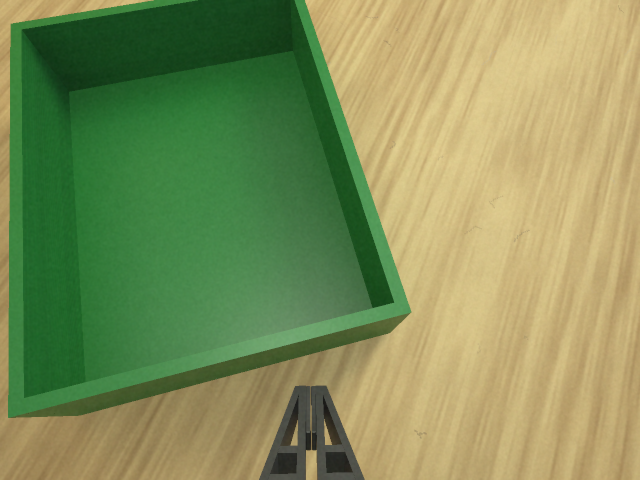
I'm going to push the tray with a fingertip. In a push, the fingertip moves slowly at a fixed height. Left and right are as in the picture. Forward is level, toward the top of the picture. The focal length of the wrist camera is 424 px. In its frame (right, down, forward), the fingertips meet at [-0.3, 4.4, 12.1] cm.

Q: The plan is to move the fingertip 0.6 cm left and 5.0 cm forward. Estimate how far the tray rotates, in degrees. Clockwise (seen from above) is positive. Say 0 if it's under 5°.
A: -11

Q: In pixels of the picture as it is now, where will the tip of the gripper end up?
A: [293, 233]

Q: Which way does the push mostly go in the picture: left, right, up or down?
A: up

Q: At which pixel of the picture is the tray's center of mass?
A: [201, 184]

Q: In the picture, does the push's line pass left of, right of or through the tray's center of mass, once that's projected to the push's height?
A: Right of it
